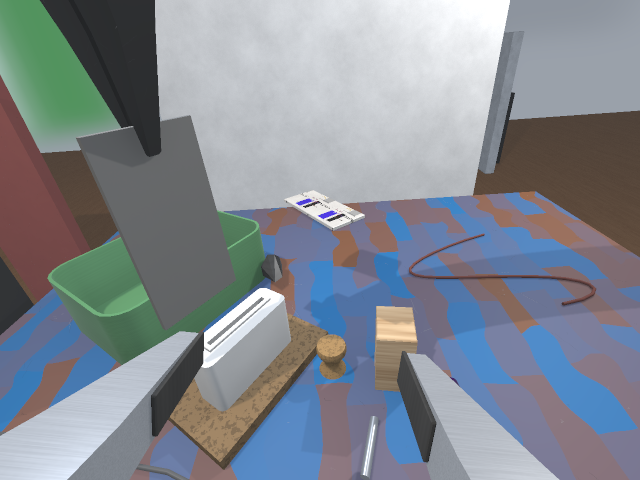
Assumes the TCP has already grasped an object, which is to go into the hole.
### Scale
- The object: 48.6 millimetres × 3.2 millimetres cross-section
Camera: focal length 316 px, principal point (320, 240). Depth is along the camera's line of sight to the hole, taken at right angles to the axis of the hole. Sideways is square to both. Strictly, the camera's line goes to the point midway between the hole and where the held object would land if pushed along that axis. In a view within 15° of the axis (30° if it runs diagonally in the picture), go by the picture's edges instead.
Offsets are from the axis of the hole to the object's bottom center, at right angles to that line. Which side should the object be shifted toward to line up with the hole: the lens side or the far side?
the far side
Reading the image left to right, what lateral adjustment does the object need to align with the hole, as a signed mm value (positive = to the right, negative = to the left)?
+16.7 mm
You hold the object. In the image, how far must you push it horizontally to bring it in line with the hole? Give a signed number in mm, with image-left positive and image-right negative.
-16.7 mm
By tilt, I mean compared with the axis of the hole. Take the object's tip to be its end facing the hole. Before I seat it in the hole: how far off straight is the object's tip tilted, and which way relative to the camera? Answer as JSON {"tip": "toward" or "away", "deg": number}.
{"tip": "toward", "deg": 2}
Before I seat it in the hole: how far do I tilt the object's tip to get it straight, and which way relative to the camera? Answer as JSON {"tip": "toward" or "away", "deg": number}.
{"tip": "away", "deg": 2}
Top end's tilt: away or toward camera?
away
